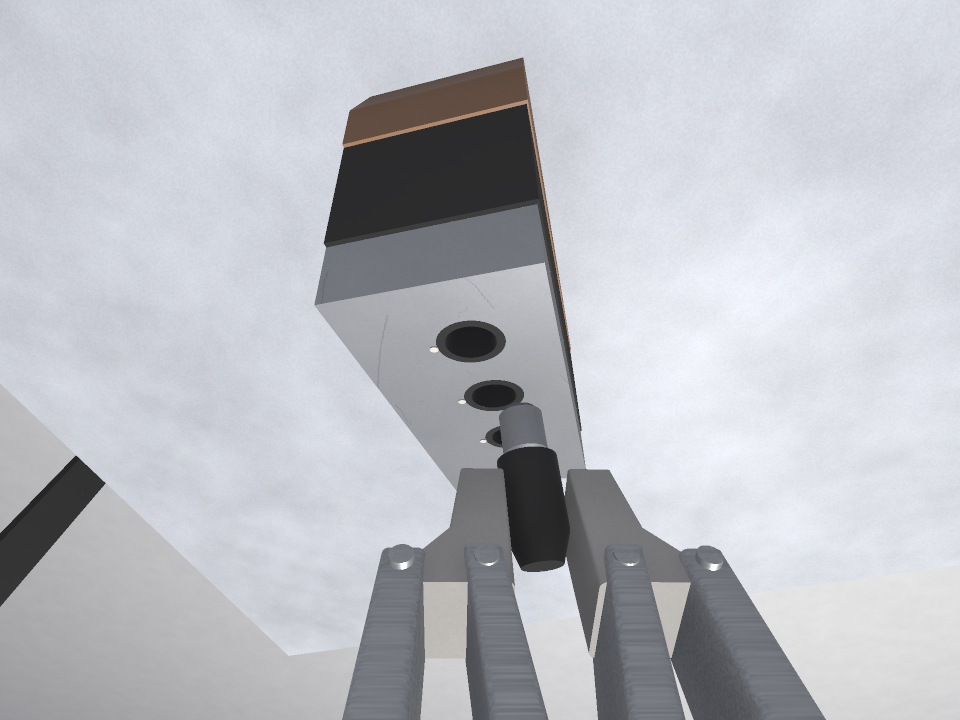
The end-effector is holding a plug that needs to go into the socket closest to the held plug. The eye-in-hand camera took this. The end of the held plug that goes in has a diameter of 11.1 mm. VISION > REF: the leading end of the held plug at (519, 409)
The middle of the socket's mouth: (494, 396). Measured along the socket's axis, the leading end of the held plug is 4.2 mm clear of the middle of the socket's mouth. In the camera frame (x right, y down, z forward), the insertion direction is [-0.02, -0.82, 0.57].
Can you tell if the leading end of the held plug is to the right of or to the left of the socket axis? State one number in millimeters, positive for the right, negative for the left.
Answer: 6.5

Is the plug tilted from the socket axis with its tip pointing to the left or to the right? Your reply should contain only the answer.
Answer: left

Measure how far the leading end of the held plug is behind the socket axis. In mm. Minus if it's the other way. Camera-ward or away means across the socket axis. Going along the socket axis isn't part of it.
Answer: 0.5

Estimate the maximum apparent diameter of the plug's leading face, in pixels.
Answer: 30

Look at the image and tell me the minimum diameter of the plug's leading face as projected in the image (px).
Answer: 14

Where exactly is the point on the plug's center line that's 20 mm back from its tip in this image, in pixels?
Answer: (530, 482)

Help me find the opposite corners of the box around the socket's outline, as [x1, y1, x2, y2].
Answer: [471, 384, 516, 407]

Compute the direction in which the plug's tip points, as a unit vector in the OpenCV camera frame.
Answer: [-0.09, -0.82, 0.56]

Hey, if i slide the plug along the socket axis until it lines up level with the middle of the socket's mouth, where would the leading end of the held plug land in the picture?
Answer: (518, 395)
